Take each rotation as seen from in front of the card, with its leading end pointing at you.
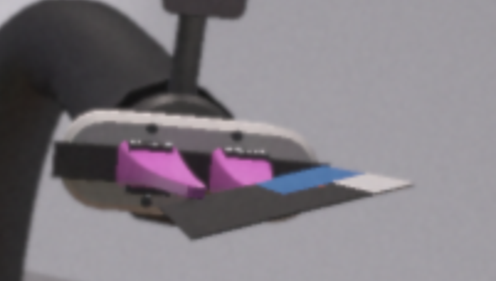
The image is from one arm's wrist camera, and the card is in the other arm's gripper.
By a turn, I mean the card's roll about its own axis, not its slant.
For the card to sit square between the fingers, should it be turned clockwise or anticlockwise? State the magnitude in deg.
clockwise, 18.7 degrees
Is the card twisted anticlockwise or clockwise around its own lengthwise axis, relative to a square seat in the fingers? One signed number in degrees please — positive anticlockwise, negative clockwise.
18.7
